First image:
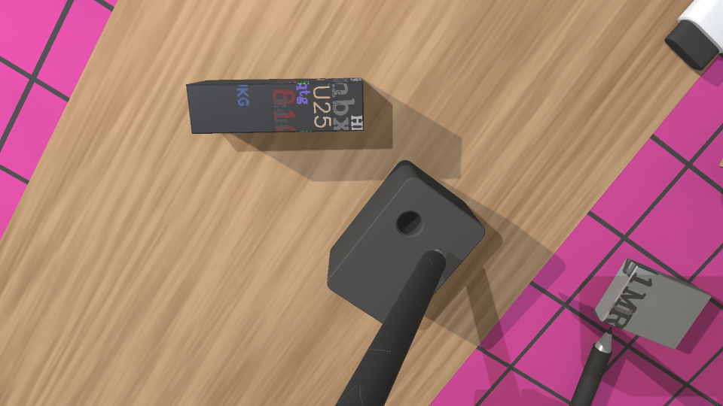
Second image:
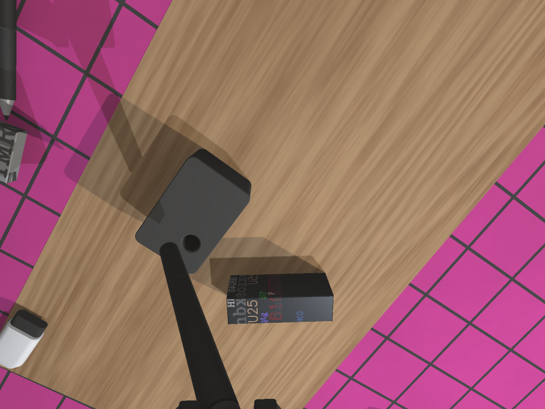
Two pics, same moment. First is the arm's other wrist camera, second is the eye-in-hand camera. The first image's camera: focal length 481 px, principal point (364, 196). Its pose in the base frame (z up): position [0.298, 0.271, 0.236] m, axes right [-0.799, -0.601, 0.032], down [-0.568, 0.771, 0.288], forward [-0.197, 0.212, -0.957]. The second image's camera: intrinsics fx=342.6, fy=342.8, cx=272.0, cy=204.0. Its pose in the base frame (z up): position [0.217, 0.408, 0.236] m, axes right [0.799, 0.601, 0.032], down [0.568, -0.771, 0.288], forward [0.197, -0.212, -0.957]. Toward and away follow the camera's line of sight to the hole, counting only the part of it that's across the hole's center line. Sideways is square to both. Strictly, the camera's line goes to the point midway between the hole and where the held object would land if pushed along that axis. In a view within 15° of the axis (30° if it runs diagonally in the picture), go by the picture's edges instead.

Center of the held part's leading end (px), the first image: (439, 249)
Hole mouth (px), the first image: (410, 224)
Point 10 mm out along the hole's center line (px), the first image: (413, 232)
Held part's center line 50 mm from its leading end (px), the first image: (411, 305)
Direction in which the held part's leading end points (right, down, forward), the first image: [0.33, -0.27, 0.90]
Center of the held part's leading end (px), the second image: (166, 241)
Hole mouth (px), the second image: (190, 243)
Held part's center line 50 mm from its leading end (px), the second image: (178, 281)
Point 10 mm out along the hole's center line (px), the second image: (187, 250)
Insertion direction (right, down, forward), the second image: [-0.03, -0.29, 0.96]
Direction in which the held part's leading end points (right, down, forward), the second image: [-0.39, -0.27, 0.88]
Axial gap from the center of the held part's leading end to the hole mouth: 13 mm
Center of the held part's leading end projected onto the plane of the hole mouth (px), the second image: (171, 233)
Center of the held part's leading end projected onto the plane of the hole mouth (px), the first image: (434, 238)
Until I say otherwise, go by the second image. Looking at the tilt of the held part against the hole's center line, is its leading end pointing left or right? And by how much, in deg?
Left, 18 degrees
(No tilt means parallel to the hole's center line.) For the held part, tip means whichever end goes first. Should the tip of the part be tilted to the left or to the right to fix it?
The tip should be tilted to the right.
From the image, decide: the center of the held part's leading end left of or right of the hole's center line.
Left
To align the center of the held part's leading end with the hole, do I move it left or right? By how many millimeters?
Right, 13 mm
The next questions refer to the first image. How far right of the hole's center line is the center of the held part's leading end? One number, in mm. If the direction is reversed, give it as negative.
8
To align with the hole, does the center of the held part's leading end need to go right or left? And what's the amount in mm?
Left, 8 mm
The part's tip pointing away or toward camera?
away
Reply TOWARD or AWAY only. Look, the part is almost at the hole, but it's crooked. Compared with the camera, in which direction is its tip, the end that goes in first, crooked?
AWAY
